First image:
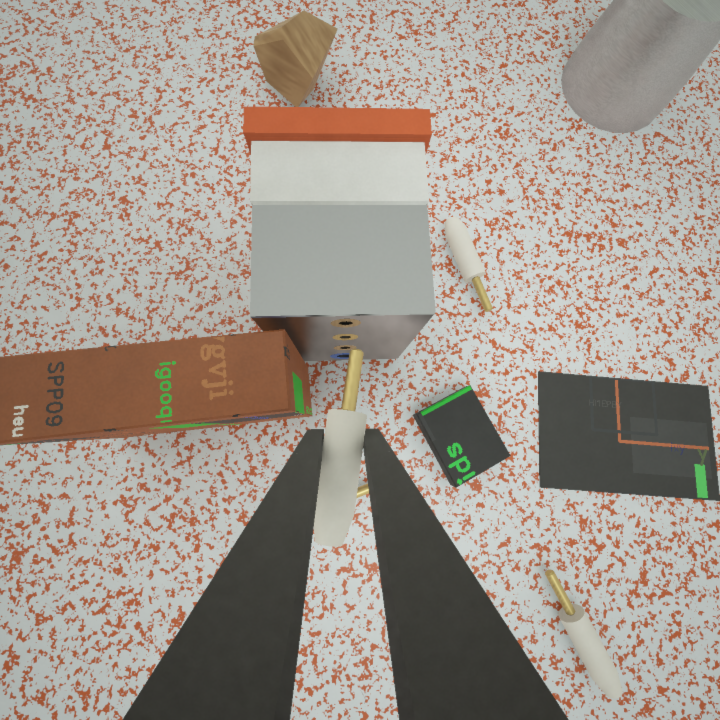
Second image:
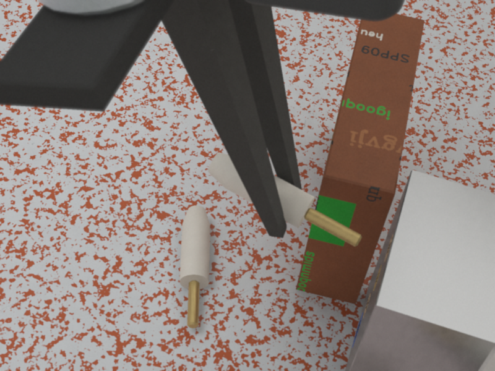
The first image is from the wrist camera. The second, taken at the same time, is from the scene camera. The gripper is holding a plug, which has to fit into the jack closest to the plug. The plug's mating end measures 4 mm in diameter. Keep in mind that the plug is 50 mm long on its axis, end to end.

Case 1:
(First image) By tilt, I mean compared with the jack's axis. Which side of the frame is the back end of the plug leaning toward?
Left
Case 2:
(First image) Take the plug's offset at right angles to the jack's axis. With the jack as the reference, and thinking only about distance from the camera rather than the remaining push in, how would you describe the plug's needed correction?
Further from the camera
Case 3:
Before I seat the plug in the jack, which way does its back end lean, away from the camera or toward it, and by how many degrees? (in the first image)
Toward the camera, by 6 degrees.
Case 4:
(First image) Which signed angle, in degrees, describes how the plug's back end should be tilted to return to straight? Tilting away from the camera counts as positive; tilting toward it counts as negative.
+6°
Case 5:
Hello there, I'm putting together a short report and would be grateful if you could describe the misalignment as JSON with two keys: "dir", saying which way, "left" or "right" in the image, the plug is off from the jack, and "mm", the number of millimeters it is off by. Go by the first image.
{"dir": "right", "mm": 3.0}
